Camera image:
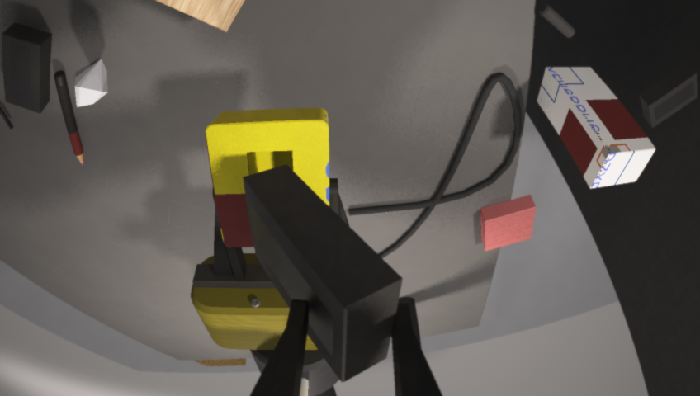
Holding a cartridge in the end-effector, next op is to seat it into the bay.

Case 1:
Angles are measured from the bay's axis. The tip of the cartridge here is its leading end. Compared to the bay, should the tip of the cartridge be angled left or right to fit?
Right.
